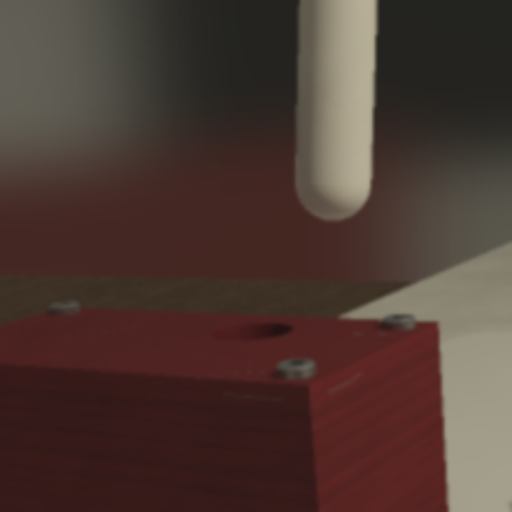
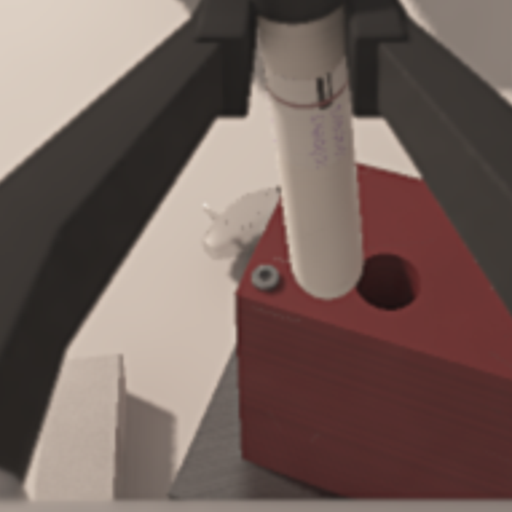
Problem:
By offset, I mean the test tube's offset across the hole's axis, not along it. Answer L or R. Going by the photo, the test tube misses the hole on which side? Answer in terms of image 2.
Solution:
L
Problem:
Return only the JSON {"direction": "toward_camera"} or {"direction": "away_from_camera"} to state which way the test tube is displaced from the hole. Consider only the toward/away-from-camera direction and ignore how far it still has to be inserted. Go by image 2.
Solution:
{"direction": "toward_camera"}
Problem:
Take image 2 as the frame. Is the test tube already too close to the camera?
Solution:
Yes
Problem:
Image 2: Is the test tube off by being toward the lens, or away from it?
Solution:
Toward the lens, 15.9 mm.
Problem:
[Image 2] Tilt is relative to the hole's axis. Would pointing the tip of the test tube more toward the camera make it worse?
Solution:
No
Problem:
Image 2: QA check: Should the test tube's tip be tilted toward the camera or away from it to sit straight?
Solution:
The tip should be tilted 7° toward the camera.
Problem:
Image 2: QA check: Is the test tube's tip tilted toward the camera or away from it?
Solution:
The tip is tilted 7° away from the camera.
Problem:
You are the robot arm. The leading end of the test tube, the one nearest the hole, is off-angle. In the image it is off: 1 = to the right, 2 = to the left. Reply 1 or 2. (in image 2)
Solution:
1
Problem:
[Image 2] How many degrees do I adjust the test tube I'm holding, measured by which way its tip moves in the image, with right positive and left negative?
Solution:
-4°
